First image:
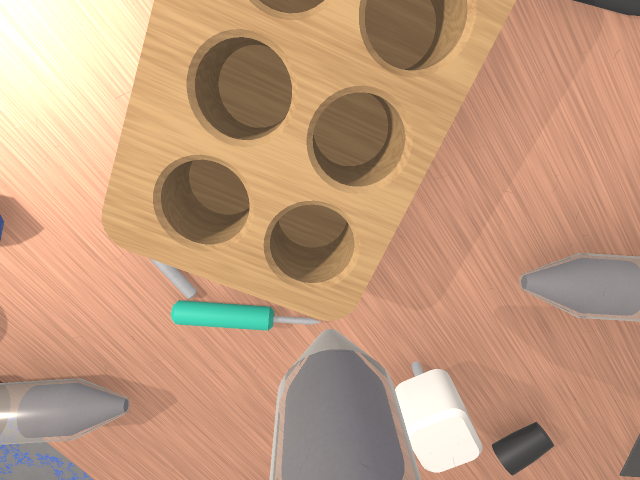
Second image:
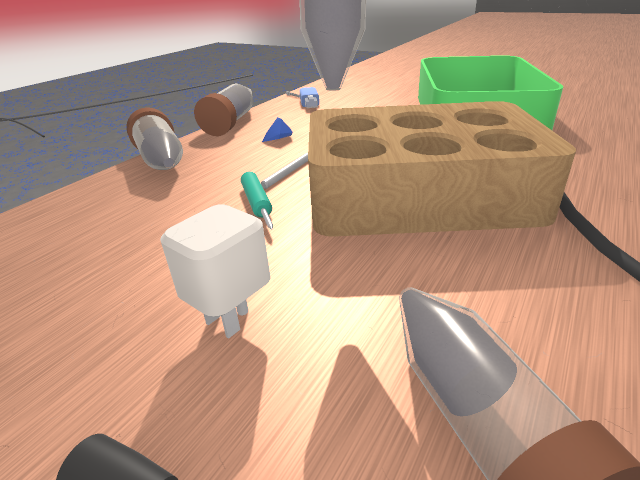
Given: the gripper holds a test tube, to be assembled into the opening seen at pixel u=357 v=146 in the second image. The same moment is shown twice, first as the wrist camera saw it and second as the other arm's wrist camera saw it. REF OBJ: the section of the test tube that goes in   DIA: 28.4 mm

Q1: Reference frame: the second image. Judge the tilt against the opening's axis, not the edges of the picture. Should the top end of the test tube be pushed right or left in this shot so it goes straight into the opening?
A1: Left.
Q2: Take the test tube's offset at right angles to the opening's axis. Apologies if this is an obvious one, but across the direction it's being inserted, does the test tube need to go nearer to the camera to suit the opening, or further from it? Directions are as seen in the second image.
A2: further
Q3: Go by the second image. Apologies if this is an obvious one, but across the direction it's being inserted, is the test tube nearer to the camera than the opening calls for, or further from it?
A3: nearer
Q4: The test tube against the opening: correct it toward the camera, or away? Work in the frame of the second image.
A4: away
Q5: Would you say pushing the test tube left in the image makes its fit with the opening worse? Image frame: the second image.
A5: Yes
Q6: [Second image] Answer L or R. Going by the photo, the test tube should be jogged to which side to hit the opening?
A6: R
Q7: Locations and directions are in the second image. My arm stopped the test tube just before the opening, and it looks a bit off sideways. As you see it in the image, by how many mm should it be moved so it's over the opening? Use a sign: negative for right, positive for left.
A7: -11.9 mm
